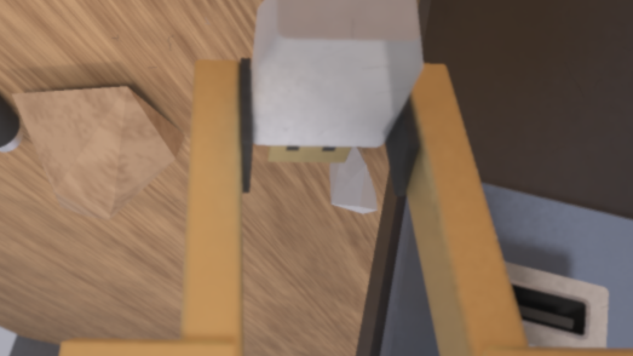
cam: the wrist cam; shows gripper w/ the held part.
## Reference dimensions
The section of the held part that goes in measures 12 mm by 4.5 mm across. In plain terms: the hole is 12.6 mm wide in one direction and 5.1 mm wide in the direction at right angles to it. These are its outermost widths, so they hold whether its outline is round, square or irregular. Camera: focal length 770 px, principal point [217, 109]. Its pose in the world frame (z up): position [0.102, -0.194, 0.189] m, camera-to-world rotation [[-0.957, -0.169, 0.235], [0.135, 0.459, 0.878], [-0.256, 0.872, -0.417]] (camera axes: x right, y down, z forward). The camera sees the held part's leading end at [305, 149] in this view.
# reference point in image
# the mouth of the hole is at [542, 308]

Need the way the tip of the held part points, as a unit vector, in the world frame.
[0.15, 0.99, 0.00]
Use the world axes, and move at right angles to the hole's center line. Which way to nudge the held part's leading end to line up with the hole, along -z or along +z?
+z
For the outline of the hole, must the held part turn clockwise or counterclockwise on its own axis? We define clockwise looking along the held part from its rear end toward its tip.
clockwise
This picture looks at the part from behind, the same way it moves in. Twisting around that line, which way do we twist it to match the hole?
Clockwise.
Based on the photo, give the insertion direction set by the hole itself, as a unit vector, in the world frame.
[0.15, 0.99, 0.00]
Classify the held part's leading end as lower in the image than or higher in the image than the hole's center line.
higher
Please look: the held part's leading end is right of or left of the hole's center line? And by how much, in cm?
3.48 cm left
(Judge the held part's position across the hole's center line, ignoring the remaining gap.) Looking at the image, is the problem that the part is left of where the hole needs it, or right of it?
It's left of it.
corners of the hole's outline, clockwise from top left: [502, 281], [586, 303], [584, 336], [498, 314]
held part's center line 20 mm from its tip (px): [323, 90]
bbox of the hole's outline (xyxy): [498, 281, 586, 336]
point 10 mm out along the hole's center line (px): [571, 294]
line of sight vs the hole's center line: 25.1 degrees
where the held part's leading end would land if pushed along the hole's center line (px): [301, 163]
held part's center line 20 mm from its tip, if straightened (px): [323, 90]
